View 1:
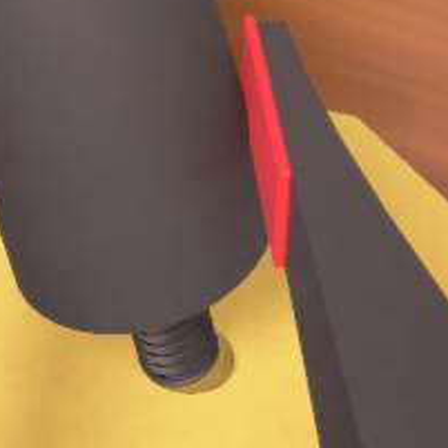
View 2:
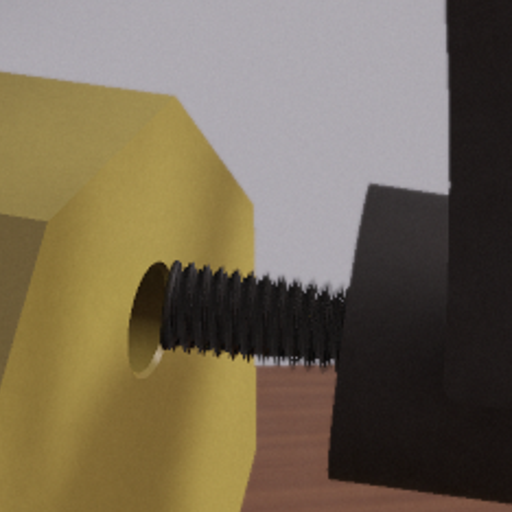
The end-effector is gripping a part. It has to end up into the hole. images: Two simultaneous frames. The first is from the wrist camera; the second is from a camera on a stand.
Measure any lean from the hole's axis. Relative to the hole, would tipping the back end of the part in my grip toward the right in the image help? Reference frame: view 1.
Yes
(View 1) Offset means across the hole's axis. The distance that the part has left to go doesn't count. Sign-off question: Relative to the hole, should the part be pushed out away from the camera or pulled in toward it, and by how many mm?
Out away from the camera, 1.5 mm
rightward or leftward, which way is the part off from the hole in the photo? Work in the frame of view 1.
leftward
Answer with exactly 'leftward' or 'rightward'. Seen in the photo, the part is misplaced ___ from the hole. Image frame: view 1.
leftward
